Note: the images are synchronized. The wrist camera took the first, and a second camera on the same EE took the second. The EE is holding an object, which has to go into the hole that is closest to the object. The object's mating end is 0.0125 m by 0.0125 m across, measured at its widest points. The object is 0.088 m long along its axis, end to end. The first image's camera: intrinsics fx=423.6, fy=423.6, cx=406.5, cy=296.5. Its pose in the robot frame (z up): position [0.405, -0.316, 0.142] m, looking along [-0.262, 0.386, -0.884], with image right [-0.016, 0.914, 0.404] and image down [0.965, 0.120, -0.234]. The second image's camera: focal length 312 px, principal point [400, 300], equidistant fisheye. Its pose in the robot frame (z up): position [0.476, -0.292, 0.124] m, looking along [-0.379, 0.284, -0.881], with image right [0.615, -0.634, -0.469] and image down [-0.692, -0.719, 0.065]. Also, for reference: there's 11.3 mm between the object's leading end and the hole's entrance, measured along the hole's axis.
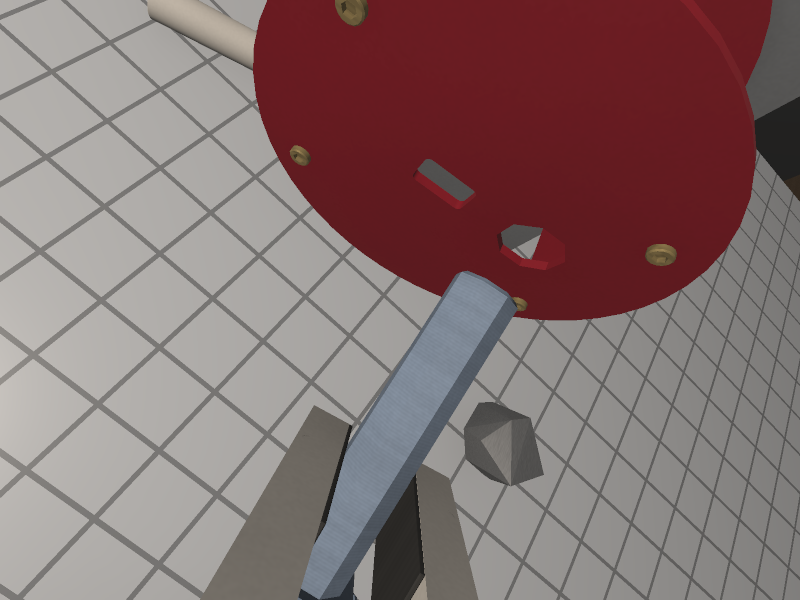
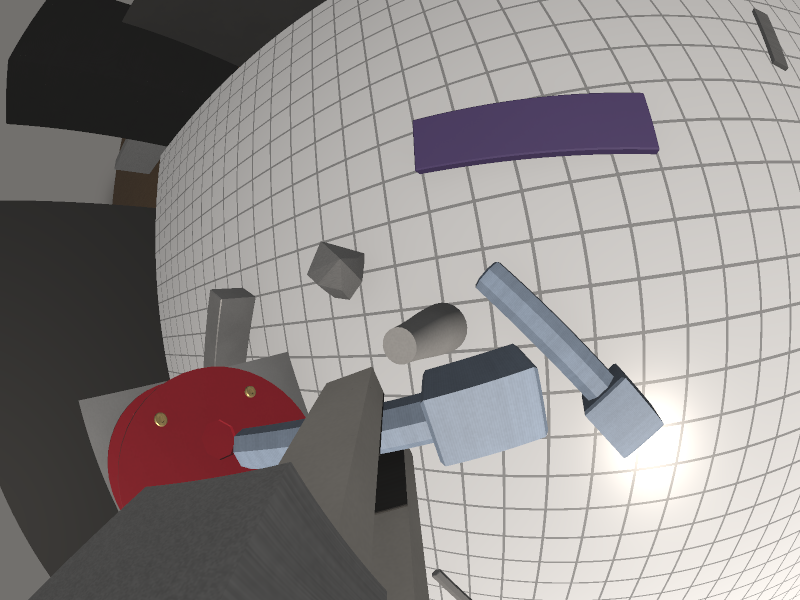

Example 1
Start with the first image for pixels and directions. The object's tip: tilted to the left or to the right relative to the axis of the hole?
right
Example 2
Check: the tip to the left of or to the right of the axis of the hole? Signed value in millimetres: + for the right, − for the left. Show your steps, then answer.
Tip at [488, 287], hole at [530, 248]
Gap along the axis ≈ 11.3 mm
Pushed straight in, it lands at [506, 241]
Its miss has a component of 24.3 px to the left
Scale that way ≈ 5.09 px/mm
Offset = 24.3 / 5.09 = 4.8 mm
So: -4.8
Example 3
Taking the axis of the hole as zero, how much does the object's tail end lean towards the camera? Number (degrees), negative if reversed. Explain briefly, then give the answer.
If it were straight, the object would be seen about 61° from end-on
It's seen about 79° from end-on
Its tail end leans 79 - 61 = 18° further from the camera, so its tip points nearer to the camera
So: -18
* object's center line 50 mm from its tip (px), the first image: [343, 517]
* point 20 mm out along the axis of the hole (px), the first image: [498, 334]
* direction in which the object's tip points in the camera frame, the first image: [0.54, -0.84, 0.08]
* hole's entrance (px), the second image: [220, 439]
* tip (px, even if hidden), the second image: [245, 449]
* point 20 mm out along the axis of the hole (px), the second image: [247, 440]
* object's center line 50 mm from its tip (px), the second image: [391, 426]
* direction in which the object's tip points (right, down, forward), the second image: [-0.95, 0.30, 0.13]
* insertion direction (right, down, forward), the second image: [-0.83, 0.32, 0.46]
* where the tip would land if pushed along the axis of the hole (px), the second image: [230, 447]
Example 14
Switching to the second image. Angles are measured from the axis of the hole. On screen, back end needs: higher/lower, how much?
Lower, 6°
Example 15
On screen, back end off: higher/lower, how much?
Higher, 6°
